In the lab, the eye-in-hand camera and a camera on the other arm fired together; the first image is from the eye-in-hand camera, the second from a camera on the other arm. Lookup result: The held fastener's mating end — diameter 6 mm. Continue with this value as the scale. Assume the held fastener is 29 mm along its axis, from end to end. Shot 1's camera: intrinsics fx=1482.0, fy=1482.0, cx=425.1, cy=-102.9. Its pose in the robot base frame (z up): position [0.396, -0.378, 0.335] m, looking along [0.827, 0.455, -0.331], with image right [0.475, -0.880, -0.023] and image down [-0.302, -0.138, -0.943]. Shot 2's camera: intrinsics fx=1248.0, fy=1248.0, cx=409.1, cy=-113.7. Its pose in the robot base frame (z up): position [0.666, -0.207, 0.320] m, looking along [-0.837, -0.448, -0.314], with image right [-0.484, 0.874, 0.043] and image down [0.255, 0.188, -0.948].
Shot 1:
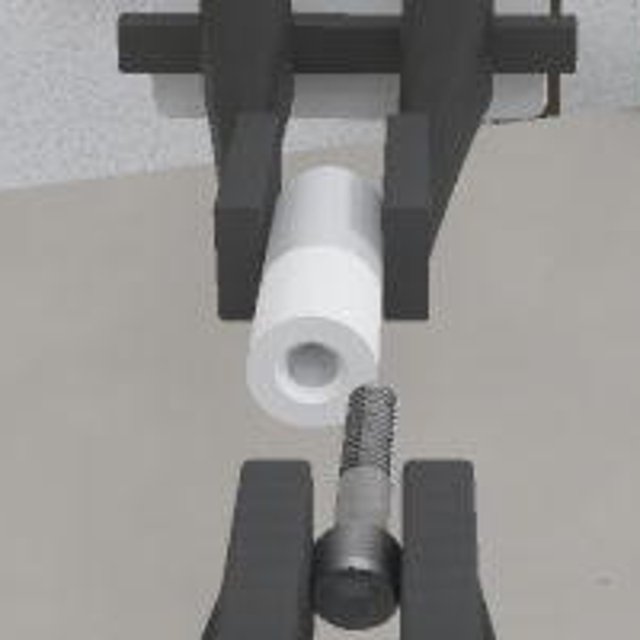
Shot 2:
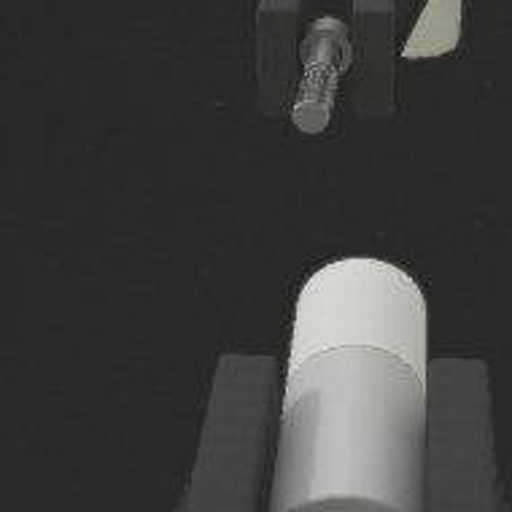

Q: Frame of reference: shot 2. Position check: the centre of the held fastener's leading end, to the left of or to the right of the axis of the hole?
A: Left
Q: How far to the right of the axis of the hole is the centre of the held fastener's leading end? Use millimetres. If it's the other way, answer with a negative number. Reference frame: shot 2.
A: -10.9
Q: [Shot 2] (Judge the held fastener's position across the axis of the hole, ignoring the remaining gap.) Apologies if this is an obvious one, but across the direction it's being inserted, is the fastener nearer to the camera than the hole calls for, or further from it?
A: nearer
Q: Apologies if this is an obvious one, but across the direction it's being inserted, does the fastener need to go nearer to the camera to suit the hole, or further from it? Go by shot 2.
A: further
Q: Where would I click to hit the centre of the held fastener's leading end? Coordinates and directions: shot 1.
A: [372, 402]
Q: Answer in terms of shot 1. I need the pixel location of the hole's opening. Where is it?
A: [311, 372]
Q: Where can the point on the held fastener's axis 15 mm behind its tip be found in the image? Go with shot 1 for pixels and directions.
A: [363, 495]
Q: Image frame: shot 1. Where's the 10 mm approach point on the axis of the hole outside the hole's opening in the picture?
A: [306, 419]
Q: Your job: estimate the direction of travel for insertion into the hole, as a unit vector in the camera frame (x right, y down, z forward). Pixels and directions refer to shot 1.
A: [0.00, -0.31, 0.95]
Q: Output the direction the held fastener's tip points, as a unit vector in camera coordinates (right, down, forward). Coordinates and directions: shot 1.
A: [0.03, -0.34, 0.94]
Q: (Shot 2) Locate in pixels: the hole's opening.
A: [361, 312]
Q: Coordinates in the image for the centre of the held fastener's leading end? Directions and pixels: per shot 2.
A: [310, 117]
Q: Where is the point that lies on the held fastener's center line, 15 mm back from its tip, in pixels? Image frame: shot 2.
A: [320, 75]
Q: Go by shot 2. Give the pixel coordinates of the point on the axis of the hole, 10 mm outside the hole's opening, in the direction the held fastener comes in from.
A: [364, 268]
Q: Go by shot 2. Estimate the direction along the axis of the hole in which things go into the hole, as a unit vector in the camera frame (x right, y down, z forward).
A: [-0.01, 0.33, -0.94]
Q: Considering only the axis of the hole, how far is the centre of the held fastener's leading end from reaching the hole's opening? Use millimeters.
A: 27.1 mm
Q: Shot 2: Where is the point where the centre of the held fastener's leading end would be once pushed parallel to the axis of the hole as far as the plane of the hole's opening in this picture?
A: [294, 216]
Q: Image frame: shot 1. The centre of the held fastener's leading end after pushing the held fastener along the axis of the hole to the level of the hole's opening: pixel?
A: [379, 273]
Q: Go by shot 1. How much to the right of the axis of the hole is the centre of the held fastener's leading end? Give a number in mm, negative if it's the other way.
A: +8.0
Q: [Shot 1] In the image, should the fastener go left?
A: Yes
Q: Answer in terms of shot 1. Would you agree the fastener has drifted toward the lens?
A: Yes
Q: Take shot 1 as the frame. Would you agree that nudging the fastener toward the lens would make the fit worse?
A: Yes
